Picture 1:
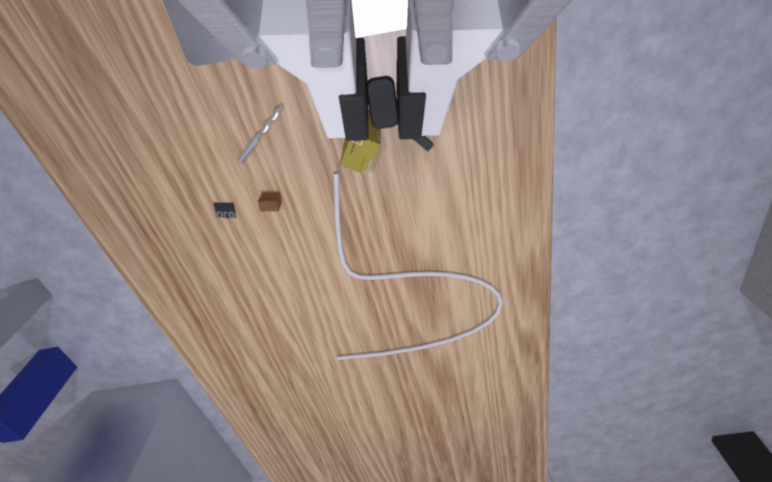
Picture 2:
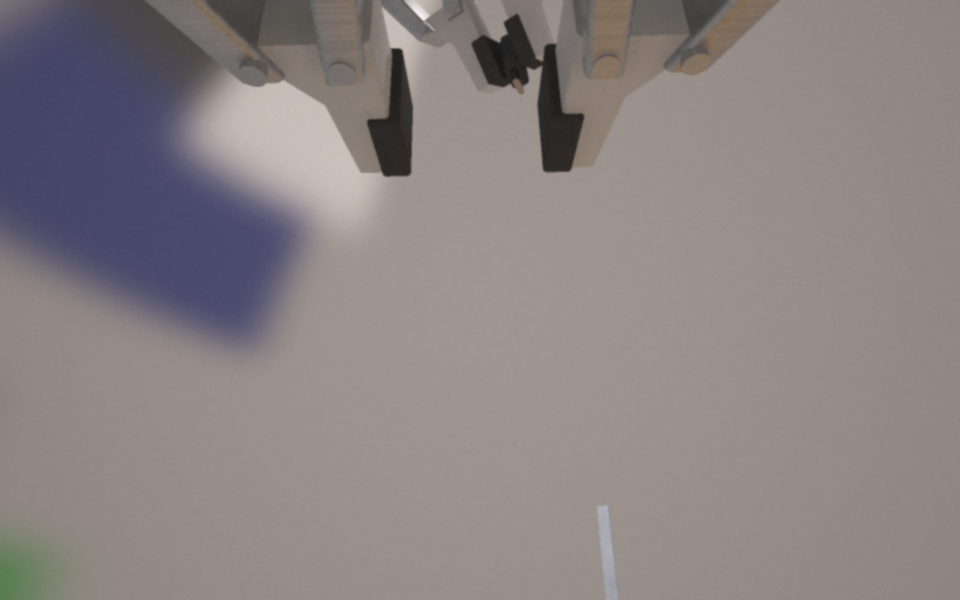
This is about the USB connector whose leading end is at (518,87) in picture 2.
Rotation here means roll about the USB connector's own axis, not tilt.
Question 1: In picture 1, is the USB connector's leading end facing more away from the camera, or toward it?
Away

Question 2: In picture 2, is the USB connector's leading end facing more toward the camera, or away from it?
Toward

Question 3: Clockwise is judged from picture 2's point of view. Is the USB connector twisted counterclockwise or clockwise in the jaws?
Clockwise
